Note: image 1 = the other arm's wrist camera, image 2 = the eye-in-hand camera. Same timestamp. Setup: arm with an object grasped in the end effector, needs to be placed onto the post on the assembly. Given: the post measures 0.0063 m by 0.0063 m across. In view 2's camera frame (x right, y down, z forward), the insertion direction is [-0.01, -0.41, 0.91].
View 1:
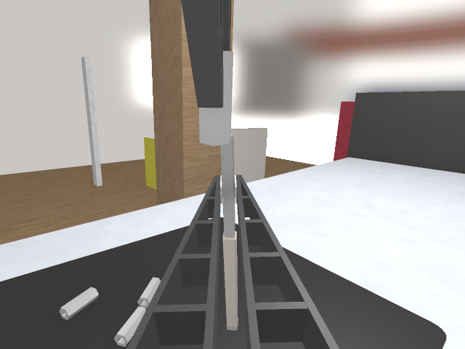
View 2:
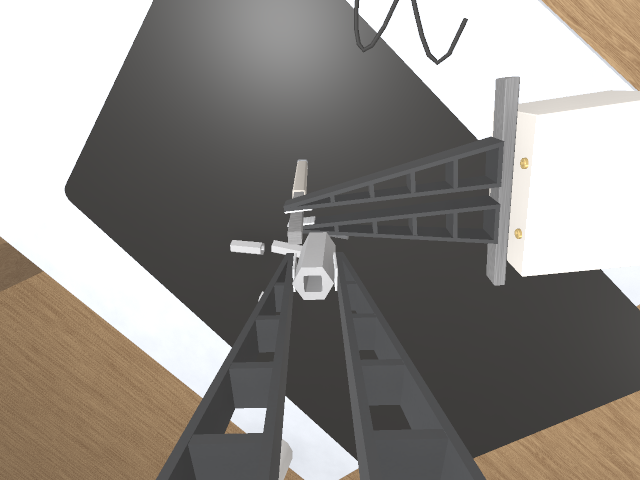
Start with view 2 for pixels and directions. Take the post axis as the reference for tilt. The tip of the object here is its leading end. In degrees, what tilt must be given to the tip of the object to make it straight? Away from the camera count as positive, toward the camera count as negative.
-2°

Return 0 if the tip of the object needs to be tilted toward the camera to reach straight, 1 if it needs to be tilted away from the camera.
0

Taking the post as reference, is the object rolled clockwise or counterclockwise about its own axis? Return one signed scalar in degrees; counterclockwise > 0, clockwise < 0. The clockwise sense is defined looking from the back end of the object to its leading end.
1

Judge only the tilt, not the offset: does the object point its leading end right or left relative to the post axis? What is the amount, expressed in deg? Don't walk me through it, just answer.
Right, 5°

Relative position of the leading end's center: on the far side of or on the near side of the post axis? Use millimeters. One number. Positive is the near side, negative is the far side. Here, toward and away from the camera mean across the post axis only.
-3.2

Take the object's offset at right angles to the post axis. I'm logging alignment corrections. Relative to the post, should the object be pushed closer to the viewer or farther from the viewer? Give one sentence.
It should be pushed closer to the viewer.
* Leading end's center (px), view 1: (215, 141)
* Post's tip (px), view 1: (226, 134)
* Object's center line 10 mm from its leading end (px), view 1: (215, 119)
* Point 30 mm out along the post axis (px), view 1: (224, 69)
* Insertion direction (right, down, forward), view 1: [0.02, 0.86, 0.50]
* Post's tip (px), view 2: (294, 238)
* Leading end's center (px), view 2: (318, 245)
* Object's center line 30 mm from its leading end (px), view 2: (314, 274)
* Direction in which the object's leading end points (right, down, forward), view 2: [0.06, -0.37, 0.93]
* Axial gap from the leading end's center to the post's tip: 0.7 mm
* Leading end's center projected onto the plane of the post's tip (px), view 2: (318, 245)
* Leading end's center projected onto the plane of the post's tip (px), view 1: (215, 142)

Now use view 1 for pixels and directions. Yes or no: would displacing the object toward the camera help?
No
